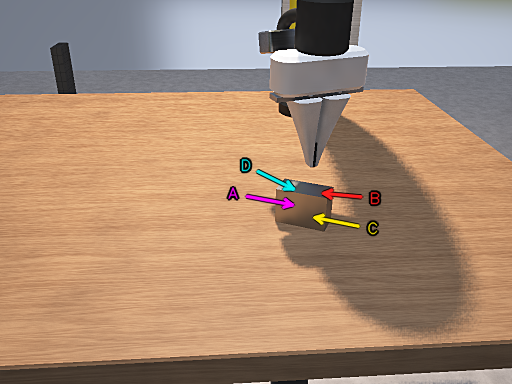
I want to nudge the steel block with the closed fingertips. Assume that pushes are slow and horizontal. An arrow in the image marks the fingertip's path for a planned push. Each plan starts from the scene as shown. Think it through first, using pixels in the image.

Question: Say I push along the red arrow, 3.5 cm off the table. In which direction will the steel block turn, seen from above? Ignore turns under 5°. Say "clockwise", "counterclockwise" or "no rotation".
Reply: Center of mass: (304, 204)
Path: (361, 196) to (323, 193)
The line of the push goes through the center of mass.
That leaves almost no lever to turn it.
Answer: no rotation

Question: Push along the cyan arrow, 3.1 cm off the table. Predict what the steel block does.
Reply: Center of mass: (304, 204)
Path: (258, 171) to (293, 188)
The line of the push goes through the center of mass.
That leaves almost no lever to turn it.
Answer: It slides along with almost no turn.
